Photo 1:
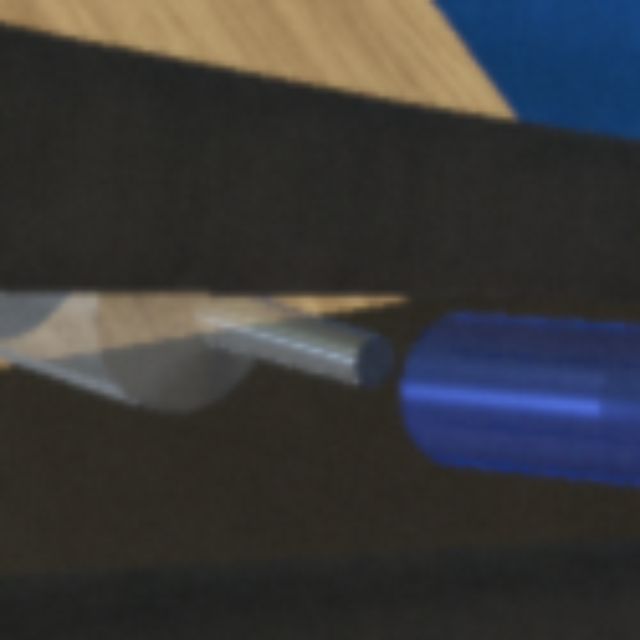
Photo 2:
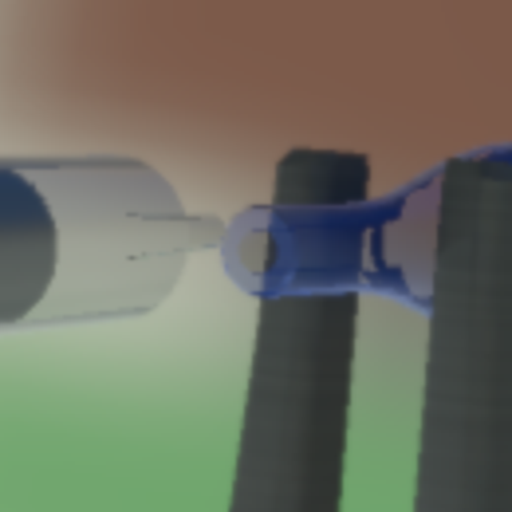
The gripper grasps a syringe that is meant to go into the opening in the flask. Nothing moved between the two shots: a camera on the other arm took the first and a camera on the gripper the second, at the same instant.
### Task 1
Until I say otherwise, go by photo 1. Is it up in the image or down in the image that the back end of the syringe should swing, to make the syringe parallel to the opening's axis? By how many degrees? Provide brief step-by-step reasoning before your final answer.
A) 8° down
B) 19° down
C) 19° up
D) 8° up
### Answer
Tip at (374, 361)
20 mm back along its center line: (159, 297)
If it were straight, that would be at (156, 343)
The difference has a component of 46.4 px up in the image
At about 16.65 px/mm, that's 46.4 / 16.65 = 2.8 mm
Its back end leans asin(2.8 / 20) = 8° that way, so its tip points down in the image
Answer: A
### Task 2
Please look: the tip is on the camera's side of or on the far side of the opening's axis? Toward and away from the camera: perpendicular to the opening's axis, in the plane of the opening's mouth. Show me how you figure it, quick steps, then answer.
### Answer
Photo 1: tip at (374, 361), opening at (453, 388)
Photo 2: tip at (211, 231), opening at (257, 251)
Let g be the gap along the axis, d the offset away from photo 1's camera, and s the offset downward in photo 1
s ≈ -1.1 mm
In photo 1 it looks 4.5 mm out along the axis: 0.67 g - 0.74 d = 4.5
In photo 2 it looks -1.8 mm across the axis (down is positive): -1.0 d - 0.04 s = -1.8
Solving: g = 8.8 mm, d = 1.8 mm
Answer: far side
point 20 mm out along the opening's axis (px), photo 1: (221, 367)
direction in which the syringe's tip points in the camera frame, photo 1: [0.74, 0.17, -0.65]
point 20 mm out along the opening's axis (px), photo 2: (121, 255)
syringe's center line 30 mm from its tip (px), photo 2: (30, 242)
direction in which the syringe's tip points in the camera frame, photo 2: [0.58, -0.01, 0.81]
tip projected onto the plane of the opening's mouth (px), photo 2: (268, 230)
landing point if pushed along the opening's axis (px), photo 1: (480, 370)
